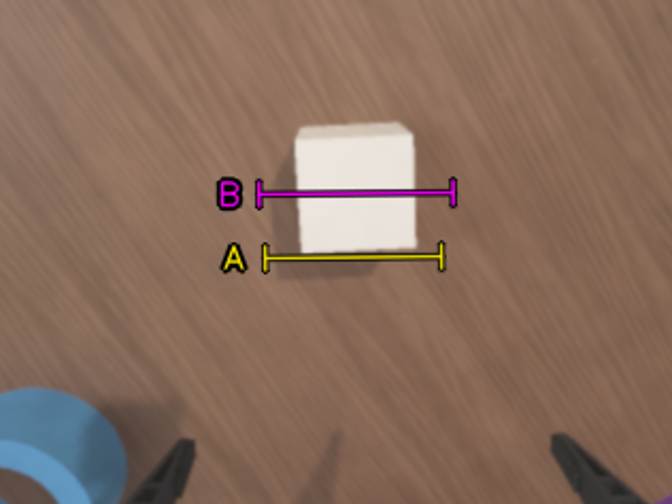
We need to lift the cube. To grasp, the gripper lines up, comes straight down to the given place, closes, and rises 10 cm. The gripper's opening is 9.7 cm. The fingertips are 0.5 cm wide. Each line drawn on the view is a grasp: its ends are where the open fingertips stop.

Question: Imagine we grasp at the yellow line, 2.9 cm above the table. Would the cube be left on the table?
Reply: Yes
